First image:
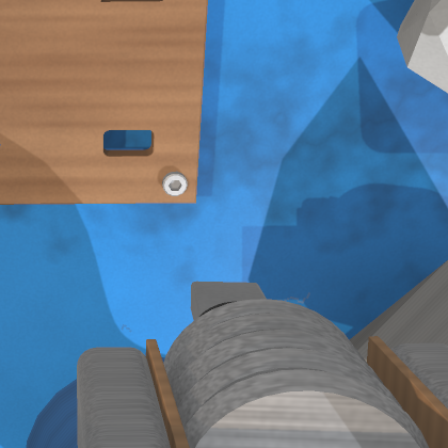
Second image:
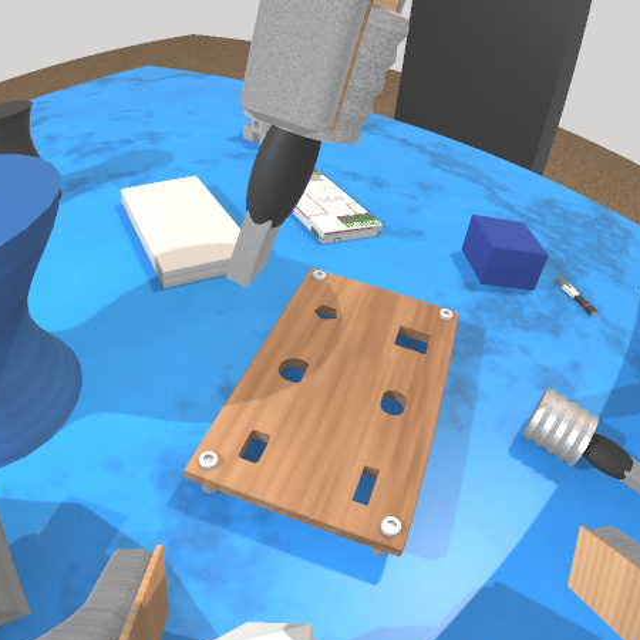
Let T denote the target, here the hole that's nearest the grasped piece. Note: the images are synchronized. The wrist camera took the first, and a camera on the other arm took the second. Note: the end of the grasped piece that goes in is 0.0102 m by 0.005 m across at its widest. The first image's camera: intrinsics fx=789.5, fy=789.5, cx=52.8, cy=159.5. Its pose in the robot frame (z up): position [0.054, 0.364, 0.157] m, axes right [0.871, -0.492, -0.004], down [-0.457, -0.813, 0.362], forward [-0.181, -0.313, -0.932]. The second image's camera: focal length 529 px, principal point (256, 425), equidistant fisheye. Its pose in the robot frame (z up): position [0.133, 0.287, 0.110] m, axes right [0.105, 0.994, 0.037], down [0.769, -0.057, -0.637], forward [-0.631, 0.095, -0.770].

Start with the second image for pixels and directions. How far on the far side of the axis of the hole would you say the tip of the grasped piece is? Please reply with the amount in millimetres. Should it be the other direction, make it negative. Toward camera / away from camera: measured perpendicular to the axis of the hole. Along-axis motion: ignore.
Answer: -8
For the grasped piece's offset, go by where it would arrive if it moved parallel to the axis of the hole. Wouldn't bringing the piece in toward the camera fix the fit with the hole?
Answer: No
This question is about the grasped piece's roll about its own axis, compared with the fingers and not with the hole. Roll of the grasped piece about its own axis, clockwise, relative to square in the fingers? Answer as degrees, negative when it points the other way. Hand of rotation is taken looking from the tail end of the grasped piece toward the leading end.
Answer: 0.5
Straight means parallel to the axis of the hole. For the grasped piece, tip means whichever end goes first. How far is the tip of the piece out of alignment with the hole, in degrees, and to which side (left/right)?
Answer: 14.8 degrees, left
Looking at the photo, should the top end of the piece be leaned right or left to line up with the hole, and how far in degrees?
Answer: Left, 14.8°
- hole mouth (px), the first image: (128, 143)
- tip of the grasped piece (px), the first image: (224, 296)
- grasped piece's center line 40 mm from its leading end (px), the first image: (271, 412)
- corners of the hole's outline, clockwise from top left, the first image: (103, 130), (154, 130), (153, 155), (103, 156)
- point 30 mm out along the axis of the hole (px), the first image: (141, 195)
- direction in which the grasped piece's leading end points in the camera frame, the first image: [0.09, -0.13, 0.99]
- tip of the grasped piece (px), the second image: (245, 271)
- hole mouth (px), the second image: (254, 445)
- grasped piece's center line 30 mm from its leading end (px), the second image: (295, 136)
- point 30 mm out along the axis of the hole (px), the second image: (258, 374)
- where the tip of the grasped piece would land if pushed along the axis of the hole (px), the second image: (240, 467)
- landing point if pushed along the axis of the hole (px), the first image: (167, 146)
